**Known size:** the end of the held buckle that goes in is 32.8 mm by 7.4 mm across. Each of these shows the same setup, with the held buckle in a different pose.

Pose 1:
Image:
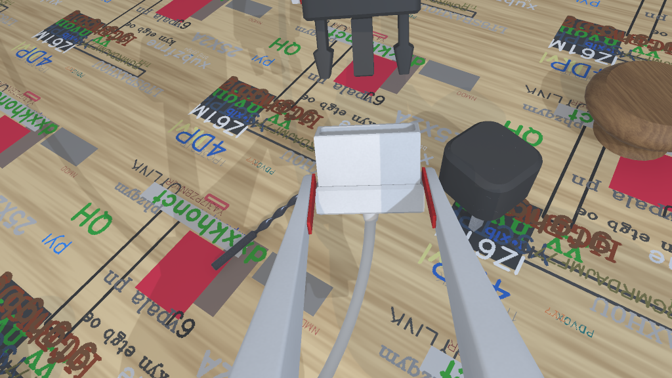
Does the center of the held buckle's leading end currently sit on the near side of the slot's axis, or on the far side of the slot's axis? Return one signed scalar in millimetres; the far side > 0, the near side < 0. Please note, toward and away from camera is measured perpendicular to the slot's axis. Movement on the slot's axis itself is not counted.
0
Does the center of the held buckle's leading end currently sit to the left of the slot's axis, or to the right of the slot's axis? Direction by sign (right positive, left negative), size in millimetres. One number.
0
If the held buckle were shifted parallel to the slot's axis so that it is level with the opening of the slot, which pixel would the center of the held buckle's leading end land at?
(366, 129)

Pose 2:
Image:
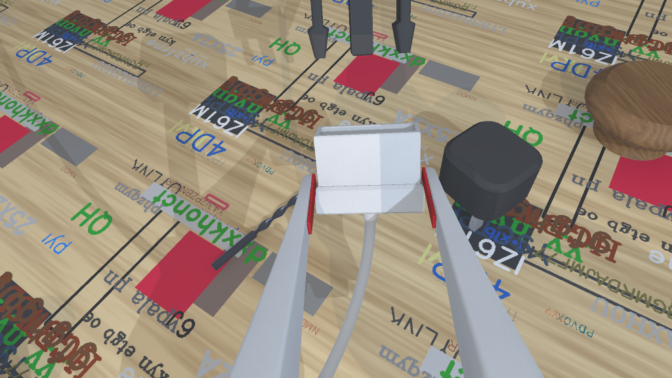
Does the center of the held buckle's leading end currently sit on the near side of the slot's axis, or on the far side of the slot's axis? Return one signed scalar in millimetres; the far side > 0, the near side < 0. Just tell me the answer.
-7
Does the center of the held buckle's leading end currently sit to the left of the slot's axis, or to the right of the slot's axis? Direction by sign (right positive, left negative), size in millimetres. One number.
-1
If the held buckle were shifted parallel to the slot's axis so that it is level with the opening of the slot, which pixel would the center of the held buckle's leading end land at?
(365, 136)

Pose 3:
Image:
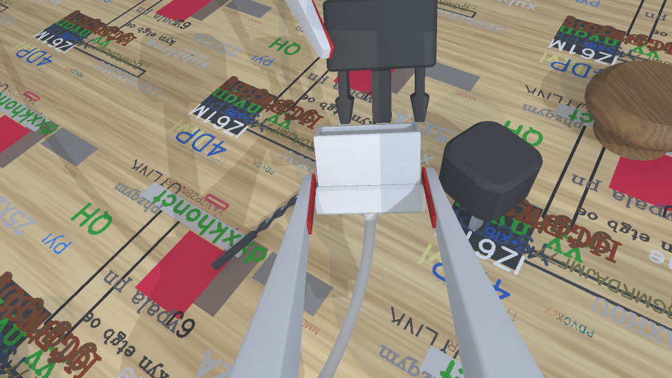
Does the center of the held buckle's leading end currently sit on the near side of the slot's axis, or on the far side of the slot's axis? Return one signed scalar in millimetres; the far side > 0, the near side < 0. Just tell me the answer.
3
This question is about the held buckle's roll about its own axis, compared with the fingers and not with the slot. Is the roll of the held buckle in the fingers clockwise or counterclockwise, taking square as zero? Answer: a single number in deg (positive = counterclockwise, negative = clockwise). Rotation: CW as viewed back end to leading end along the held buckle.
-30
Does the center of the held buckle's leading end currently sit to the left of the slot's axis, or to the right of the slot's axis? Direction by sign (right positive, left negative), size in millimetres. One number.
6
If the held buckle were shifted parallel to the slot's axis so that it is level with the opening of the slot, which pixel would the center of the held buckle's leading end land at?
(382, 125)

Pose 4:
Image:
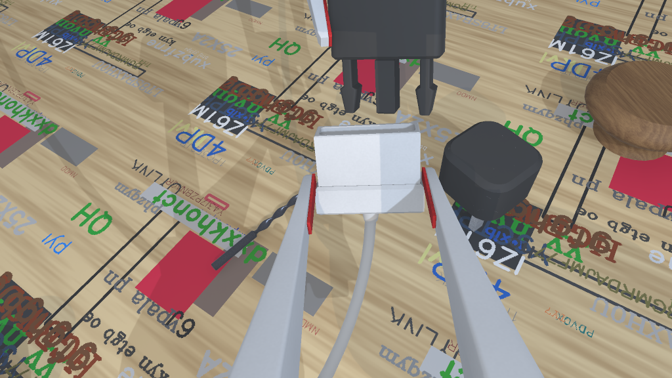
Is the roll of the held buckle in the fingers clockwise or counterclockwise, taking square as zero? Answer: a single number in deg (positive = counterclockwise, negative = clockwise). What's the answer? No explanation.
-26
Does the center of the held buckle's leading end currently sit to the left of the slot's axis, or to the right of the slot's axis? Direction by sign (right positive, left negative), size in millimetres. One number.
8
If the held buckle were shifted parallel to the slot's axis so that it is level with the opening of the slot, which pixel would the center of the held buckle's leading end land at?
(388, 127)

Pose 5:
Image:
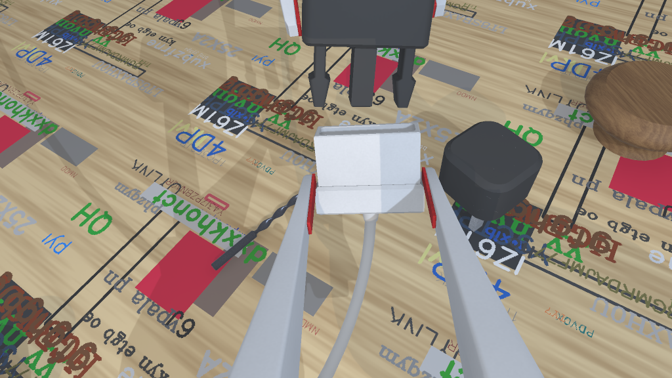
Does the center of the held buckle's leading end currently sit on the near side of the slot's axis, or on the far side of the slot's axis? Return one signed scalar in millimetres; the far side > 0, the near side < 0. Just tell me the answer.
-13
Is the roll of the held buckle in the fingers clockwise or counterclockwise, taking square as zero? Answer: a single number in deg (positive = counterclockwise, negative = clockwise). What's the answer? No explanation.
-1
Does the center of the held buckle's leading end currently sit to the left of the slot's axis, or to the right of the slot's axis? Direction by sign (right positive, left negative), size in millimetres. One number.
-2
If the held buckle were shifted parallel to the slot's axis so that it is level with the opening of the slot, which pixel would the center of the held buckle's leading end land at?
(361, 142)

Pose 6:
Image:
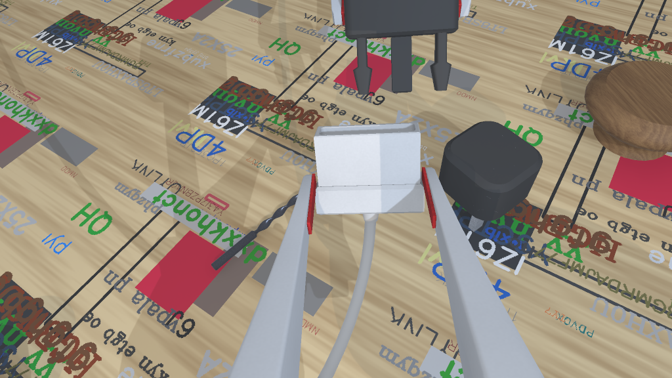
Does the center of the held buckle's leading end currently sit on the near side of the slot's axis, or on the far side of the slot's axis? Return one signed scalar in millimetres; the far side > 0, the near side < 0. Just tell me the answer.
2
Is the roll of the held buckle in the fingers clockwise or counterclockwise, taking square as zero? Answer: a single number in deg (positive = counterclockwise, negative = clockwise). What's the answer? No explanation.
0
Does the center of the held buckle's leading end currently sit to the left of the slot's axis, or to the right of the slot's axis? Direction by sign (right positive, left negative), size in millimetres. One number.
13
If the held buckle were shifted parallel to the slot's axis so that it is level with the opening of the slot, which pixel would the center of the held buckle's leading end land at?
(402, 125)

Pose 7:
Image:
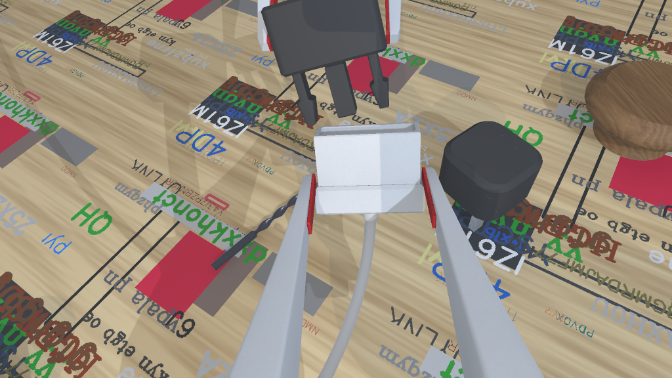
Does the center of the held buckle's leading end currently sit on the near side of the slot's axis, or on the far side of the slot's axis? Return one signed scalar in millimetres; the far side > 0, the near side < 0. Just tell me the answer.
2
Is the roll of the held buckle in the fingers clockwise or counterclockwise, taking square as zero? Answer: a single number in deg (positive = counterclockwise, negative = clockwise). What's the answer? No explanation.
0
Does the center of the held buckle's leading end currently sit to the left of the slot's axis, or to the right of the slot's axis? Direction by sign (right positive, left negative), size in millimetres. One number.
-6
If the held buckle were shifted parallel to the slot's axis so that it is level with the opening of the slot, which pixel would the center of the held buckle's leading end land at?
(349, 128)

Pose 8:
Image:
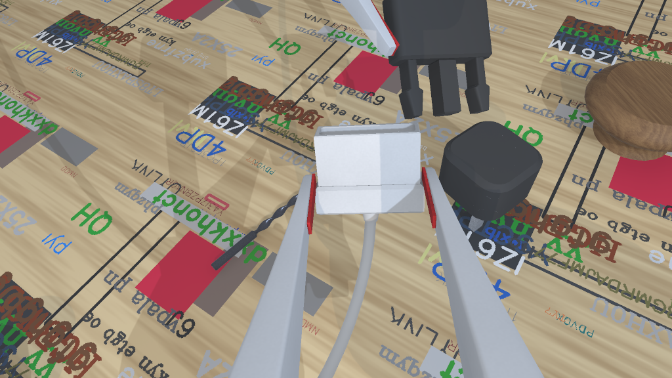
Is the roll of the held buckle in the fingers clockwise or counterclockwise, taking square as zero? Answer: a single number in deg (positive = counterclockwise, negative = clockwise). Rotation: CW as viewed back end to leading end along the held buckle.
-9
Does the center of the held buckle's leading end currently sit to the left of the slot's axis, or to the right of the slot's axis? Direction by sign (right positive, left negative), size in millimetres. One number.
28
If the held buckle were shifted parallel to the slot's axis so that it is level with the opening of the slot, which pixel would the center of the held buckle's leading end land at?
(446, 124)
